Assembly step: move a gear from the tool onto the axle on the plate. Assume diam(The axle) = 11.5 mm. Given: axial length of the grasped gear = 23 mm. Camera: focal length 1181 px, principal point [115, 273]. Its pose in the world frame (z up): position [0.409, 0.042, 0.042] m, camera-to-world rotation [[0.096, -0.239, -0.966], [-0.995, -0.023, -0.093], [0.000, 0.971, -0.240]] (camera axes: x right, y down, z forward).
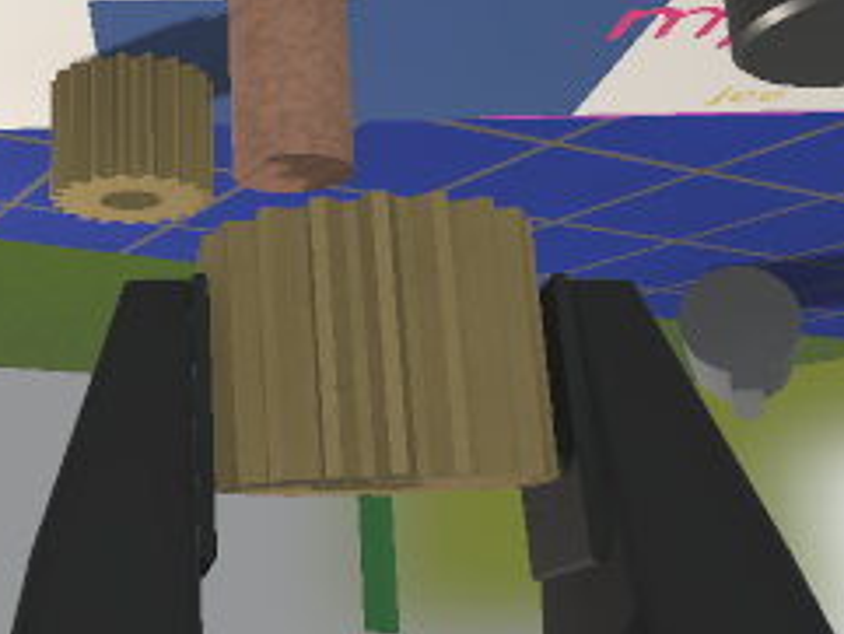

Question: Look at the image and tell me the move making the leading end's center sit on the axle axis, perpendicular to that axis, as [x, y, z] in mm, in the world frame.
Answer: [-1.1, 5.8, 0.0]
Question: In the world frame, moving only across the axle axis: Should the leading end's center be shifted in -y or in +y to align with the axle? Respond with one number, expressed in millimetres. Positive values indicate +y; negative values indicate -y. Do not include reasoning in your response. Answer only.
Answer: 6
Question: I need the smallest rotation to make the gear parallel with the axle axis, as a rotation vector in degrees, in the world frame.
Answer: [-1, 0, 0]
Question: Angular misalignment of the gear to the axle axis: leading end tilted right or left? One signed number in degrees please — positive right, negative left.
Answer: -1
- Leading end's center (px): [360, 240]
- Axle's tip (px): [293, 174]
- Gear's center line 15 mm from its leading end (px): [371, 400]
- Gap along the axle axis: 7 mm
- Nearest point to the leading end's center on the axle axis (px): [295, 241]
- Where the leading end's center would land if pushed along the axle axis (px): [356, 172]
